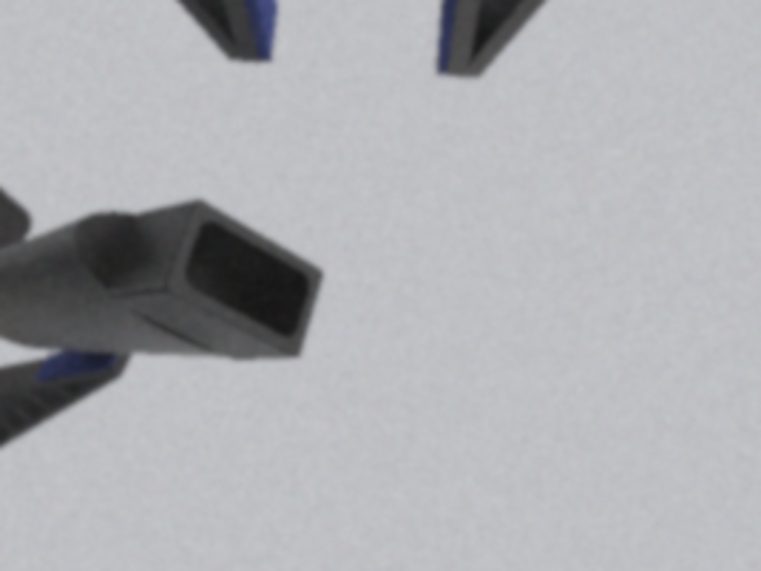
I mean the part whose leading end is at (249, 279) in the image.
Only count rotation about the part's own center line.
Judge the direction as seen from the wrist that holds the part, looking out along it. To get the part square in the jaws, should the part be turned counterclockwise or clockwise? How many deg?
Counterclockwise, 9.1 degrees
